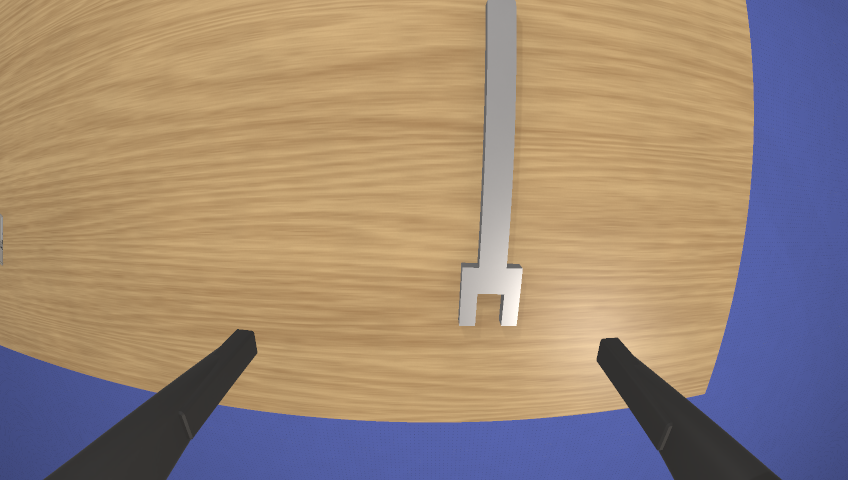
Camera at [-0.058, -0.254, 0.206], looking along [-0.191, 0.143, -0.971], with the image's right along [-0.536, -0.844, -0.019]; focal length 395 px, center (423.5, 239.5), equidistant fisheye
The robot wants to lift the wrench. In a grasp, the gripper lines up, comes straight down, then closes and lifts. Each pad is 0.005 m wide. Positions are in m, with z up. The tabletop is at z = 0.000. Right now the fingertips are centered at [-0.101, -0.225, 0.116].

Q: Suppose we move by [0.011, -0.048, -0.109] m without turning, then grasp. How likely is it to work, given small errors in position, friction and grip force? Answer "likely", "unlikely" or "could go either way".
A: could go either way

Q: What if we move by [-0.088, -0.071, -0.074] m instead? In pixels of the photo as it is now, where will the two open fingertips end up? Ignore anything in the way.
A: [554, 336] and [705, 327]

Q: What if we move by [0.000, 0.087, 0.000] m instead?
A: [122, 424] and [344, 471]
